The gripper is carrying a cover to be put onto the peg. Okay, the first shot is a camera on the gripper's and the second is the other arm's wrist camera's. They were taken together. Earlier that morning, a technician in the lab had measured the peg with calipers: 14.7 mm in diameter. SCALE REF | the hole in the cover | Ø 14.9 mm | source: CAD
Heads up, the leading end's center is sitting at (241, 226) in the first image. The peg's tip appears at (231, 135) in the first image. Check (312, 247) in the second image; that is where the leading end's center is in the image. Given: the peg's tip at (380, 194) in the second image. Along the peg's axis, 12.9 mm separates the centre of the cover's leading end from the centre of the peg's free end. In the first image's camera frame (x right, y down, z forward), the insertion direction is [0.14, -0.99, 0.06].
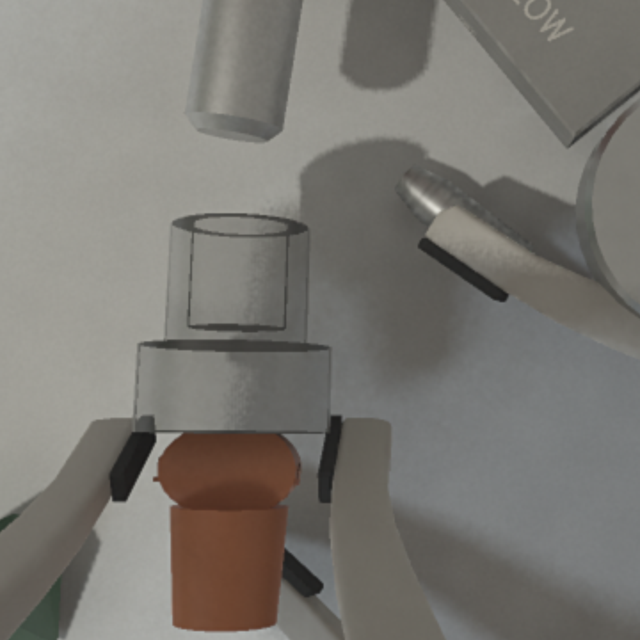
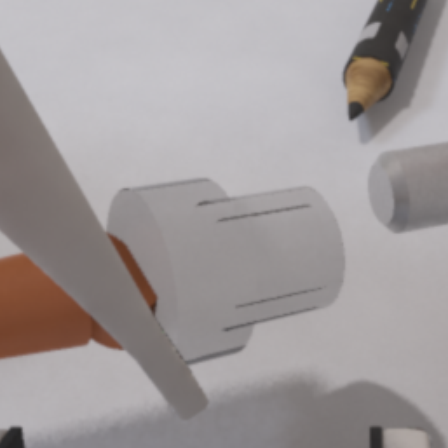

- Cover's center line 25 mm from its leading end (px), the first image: (234, 388)
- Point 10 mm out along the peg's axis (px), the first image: (221, 201)
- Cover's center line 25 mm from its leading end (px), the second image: (178, 273)
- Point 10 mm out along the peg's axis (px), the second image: (327, 203)
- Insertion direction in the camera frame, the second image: [0.91, -0.18, 0.37]
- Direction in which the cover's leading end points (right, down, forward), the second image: [0.83, -0.17, 0.53]
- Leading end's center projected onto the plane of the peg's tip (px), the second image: (379, 234)
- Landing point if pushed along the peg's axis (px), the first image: (253, 144)

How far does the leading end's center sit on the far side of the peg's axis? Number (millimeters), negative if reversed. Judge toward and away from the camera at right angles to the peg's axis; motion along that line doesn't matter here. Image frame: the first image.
7.0

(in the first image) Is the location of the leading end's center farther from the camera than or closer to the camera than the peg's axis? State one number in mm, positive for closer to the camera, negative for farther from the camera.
-7.0

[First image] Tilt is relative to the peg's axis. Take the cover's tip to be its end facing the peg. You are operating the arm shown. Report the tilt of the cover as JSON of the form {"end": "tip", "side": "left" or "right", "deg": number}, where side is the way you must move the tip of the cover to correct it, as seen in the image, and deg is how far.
{"end": "tip", "side": "right", "deg": 6}

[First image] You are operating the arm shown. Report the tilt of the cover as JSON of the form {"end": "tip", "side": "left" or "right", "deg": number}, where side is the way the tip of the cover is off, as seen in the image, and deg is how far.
{"end": "tip", "side": "left", "deg": 6}

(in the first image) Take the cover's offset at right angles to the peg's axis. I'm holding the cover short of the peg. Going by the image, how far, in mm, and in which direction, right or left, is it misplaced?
3.4 mm, right

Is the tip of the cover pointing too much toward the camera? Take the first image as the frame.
No

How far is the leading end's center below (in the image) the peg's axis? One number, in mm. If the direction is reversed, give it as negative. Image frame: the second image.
6.9

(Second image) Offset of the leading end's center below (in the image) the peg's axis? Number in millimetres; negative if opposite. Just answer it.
6.9
